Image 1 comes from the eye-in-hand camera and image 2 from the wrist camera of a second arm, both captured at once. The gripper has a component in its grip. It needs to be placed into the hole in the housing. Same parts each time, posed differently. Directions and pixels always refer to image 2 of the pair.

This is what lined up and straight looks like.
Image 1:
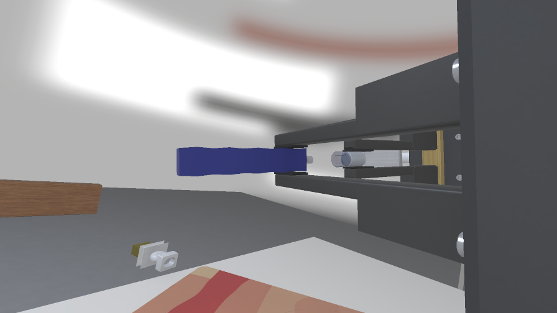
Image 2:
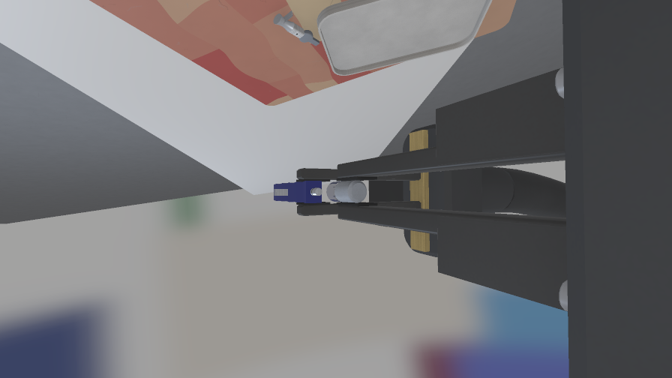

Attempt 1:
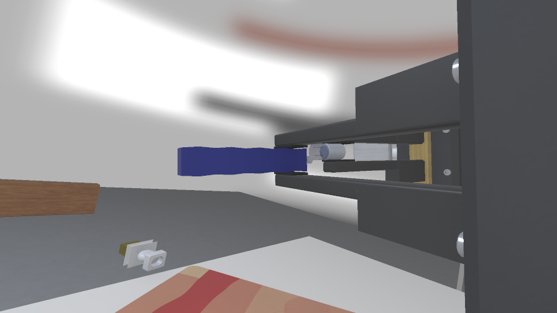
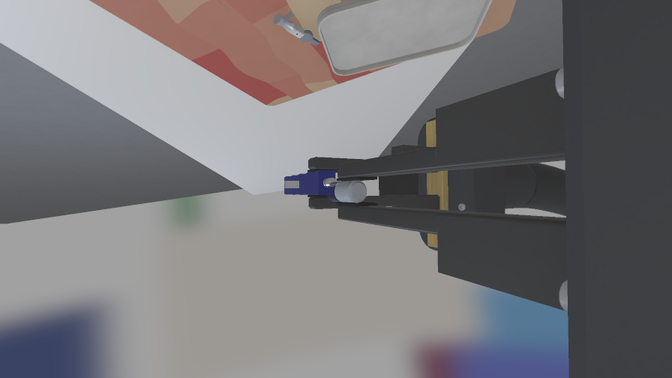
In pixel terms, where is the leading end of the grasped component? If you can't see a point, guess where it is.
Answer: (332, 182)
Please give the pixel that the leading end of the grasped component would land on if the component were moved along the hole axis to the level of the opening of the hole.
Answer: (334, 182)
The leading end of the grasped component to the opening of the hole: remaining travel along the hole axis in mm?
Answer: 2.2 mm
